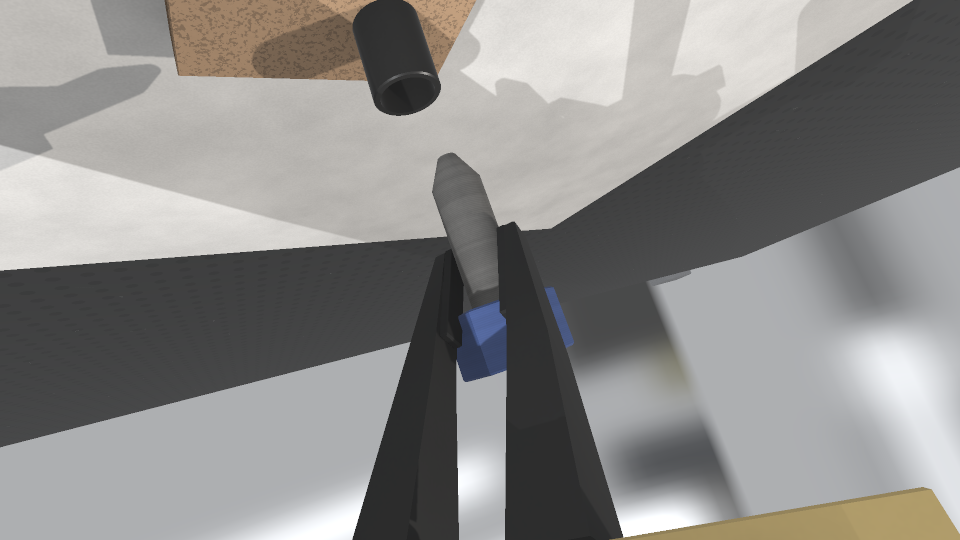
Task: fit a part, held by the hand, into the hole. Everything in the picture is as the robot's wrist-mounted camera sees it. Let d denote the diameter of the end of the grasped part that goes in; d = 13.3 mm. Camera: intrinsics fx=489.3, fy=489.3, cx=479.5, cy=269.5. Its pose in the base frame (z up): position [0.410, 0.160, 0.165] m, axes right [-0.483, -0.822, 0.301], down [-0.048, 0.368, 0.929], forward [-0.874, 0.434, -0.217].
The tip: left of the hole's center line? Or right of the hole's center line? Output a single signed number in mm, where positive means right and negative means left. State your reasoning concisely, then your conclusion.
Tip at (446, 157), hole at (408, 95)
Gap along the axis ≈ 20.3 mm
Pushed straight in, it lands at (425, 92)
Its miss has a component of 17.5 px right
Scale that way ≈ 3.65 px/mm
Offset = 17.5 / 3.65 = 4.8 mm
So: 4.8
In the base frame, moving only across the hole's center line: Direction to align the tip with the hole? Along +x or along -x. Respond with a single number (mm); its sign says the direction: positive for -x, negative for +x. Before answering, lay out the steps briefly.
Move right ≈ -4.8 mm, along [-0.46, -0.89, 0.00]
Move farther from the camera ≈ -0.9 mm, along [-0.89, 0.46, 0.00]
x: -4.8 × -0.46 + -0.9 × -0.89 = 3.0 mm
So: -3.0
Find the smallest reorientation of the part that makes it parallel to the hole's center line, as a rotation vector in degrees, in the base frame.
[0, 3, 0]
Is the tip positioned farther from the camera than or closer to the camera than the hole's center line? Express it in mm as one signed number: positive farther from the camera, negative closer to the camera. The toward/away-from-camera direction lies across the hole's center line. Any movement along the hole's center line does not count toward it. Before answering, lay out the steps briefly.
Tip at (446, 157), hole at (408, 95)
Gap along the axis ≈ 20.3 mm
Pushed straight in, it lands at (425, 92)
Its miss has a component of 1.9 px farther from the camera
Scale that way ≈ 2.15 px/mm
Offset = 1.9 / 2.15 = 0.9 mm
So: 0.9
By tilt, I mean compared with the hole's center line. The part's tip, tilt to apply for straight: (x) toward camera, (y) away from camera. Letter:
y
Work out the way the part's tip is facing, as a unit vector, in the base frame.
[0.06, 0.00, -1.00]
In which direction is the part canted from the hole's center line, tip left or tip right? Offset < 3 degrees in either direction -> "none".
none
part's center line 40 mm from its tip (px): (496, 299)
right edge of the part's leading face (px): (455, 154)
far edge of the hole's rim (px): (413, 110)
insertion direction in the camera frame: [-0.30, -0.93, 0.22]
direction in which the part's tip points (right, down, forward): [-0.33, -0.93, 0.17]
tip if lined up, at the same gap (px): (428, 161)
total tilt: 3 degrees
